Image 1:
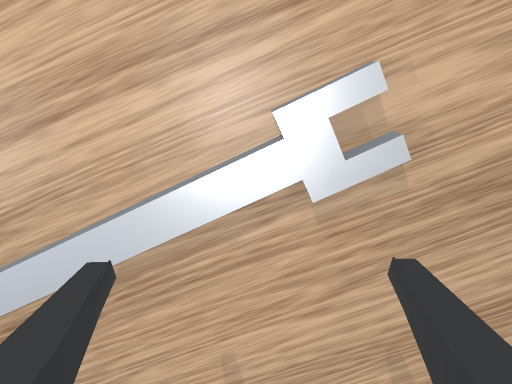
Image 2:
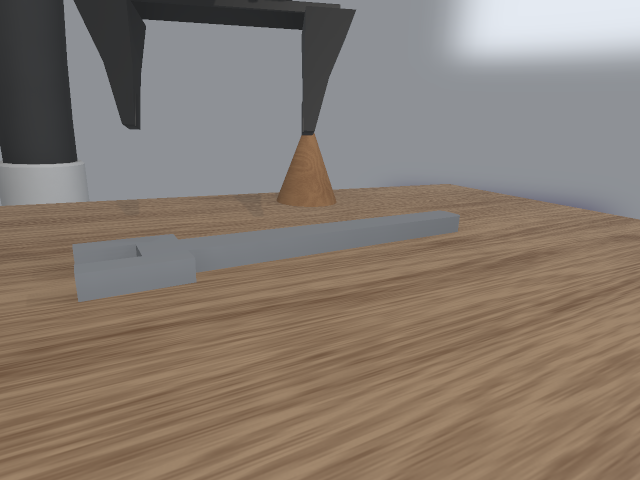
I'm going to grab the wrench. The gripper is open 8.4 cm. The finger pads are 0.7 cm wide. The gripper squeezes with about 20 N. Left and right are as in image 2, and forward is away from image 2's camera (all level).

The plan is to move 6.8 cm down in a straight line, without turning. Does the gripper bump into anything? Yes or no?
Yes
